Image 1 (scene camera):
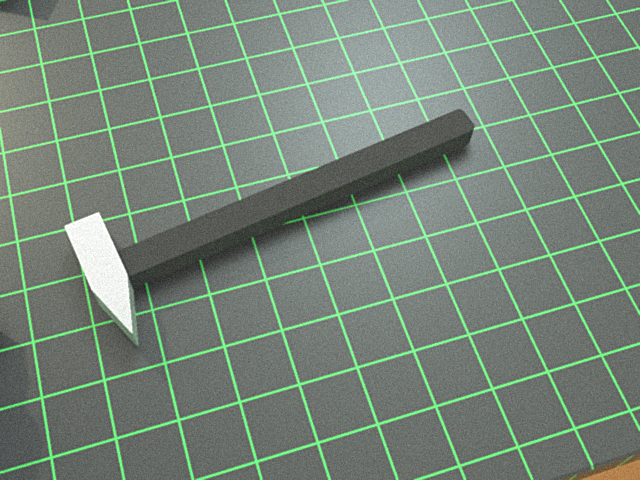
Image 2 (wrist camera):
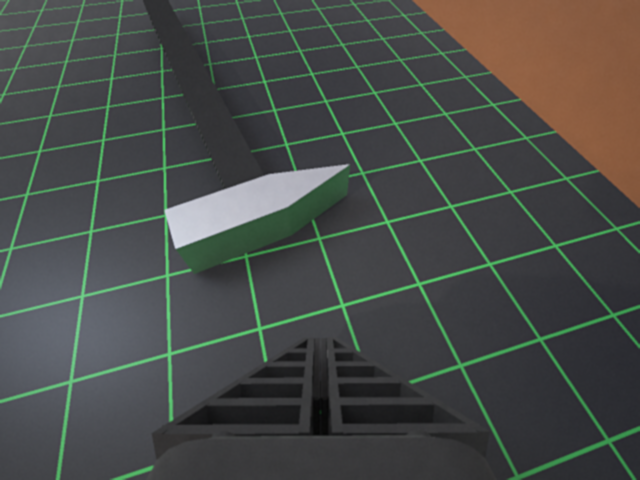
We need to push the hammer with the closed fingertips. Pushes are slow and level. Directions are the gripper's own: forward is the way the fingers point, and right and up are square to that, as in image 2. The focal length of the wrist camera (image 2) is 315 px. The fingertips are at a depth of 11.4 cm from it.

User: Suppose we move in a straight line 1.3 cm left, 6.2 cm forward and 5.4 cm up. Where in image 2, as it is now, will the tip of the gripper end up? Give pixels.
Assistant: (293, 188)

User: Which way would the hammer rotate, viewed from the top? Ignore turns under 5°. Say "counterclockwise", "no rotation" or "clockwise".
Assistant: counterclockwise

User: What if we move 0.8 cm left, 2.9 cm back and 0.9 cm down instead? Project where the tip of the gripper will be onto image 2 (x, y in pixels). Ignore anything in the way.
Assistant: (292, 447)

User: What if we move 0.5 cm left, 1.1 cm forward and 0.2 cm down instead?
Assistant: (308, 345)

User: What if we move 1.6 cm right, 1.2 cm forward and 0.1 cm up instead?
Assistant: (361, 335)
